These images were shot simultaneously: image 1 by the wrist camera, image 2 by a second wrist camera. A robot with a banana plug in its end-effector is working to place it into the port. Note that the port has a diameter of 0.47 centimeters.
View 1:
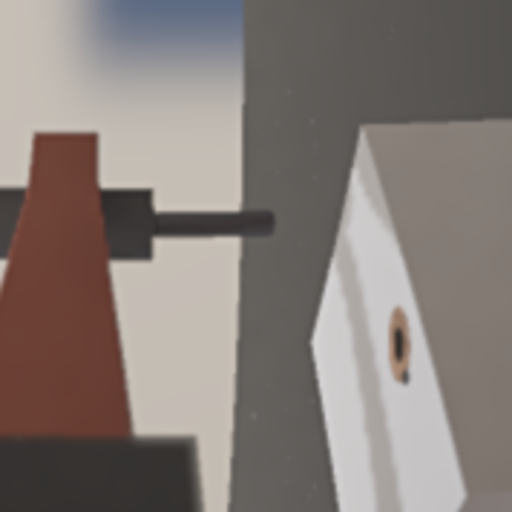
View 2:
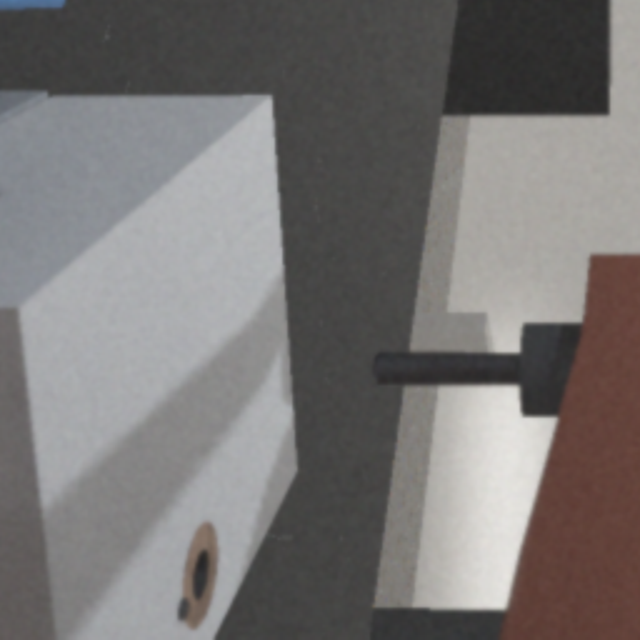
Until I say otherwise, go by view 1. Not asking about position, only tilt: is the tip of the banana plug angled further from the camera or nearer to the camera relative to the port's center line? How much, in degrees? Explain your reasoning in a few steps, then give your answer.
If it were straight, the banana plug would be seen about 80° from end-on
It's seen about 80° from end-on
Its back end leans 80 - 80 = 0°
So: 0 deg
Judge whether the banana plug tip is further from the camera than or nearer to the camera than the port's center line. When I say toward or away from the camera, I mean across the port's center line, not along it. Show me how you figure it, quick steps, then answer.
View 1: tip at [273, 223], port at [399, 344]
View 2: tip at [375, 368], port at [200, 574]
Let g be the gap along the axis, d the offset away from view 1's camera, and s the offset downward in view 1
s ≈ -17.3 mm
In view 1 it looks 17.8 mm out along the axis: 0.96 g + 0.29 d + 0.02 s = 17.8
In view 2 it looks -23.0 mm across the axis (down is positive): -1.0 d - 0.1 s = -23.0
Solving: g = 11.4 mm, d = 24.7 mm
So: Further
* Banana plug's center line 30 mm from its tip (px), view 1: [70, 224]
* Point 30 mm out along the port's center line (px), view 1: [159, 354]
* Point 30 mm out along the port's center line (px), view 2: [502, 578]
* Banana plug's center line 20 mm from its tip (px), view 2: [539, 369]
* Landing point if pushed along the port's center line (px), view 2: [281, 368]
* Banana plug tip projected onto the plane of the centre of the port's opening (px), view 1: [348, 220]
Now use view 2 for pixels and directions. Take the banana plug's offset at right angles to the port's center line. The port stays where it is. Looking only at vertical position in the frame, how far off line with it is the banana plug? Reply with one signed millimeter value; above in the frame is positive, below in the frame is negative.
+21.3 mm
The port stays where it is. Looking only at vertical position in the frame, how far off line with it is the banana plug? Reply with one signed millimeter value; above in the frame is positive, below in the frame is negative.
+21.3 mm
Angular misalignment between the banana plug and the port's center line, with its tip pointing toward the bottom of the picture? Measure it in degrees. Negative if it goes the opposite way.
0
